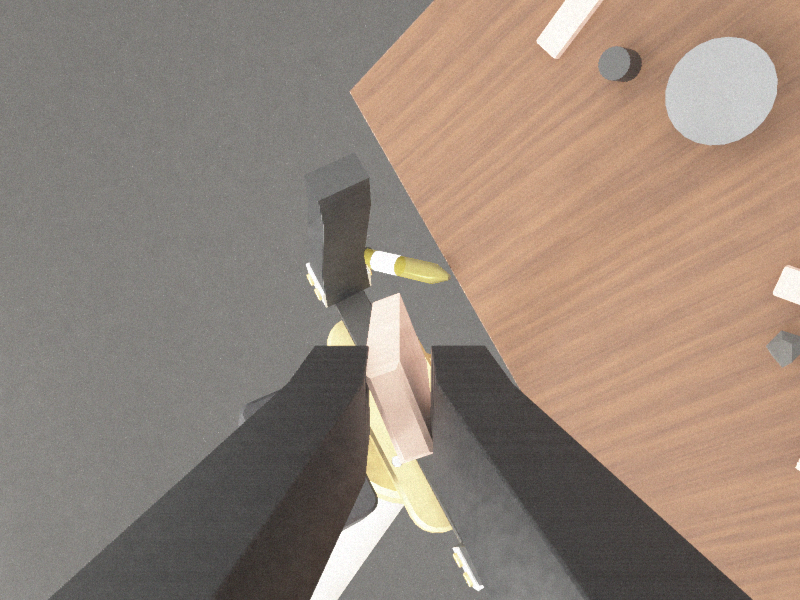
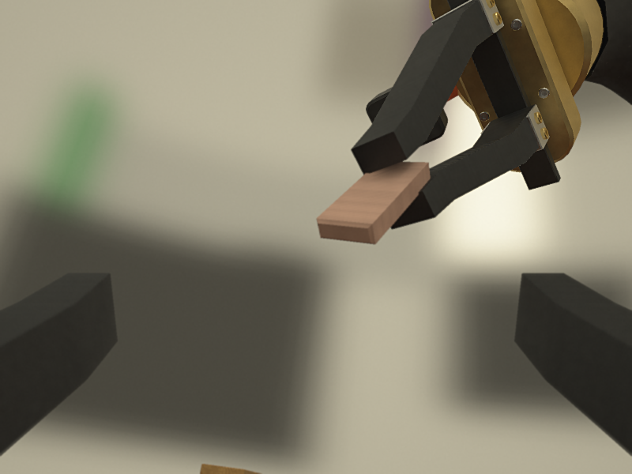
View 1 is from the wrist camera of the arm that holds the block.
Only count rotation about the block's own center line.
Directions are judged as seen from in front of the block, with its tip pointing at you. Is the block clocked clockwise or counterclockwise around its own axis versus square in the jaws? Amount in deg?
21° clockwise
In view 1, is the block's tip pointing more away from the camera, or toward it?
away
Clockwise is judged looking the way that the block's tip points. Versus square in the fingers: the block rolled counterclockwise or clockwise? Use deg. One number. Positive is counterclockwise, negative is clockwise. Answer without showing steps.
21
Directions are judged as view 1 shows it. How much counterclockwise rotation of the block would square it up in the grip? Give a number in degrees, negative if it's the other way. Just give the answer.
-21
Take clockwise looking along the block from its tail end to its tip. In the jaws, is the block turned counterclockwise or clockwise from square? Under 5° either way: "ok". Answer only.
counterclockwise
